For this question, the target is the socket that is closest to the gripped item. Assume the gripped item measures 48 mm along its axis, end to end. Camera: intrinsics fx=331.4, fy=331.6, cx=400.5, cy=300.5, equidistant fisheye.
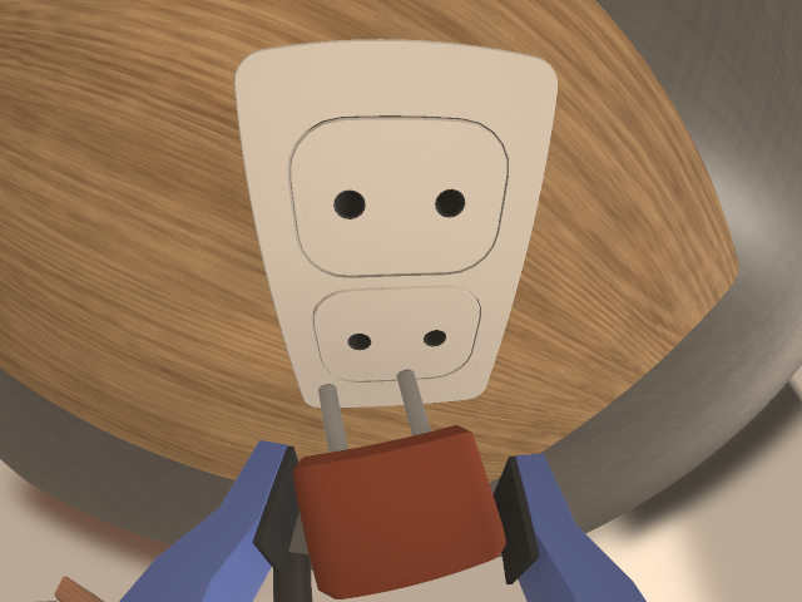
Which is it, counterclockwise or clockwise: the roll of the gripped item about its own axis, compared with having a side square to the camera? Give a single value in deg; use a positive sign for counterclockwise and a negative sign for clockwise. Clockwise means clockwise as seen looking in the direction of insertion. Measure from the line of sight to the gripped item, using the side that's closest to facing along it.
-3.9
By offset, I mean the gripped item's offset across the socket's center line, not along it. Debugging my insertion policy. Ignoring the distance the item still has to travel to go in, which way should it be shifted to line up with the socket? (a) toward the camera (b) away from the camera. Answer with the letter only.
a
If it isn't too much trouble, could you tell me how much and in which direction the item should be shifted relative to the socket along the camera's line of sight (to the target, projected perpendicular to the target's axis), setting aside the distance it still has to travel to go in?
4 mm toward the camera
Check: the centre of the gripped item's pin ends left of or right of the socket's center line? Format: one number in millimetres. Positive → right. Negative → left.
-8
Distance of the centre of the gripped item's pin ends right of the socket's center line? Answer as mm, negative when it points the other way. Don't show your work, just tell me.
-8
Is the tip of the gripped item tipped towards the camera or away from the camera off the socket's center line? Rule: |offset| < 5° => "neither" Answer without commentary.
towards
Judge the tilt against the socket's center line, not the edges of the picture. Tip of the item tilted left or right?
Left
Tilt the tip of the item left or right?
Right
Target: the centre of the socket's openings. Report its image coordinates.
(397, 340)
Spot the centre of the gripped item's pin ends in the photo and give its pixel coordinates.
(366, 379)
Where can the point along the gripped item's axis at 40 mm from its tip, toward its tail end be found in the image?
(408, 547)
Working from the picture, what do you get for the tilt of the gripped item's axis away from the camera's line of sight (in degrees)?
69.3°
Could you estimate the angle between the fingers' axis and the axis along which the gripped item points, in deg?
35.1°
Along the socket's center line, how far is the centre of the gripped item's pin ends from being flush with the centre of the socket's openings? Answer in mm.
9 mm
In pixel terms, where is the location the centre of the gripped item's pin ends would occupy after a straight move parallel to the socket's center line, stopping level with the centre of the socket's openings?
(365, 352)
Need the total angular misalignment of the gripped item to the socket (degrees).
19.6°
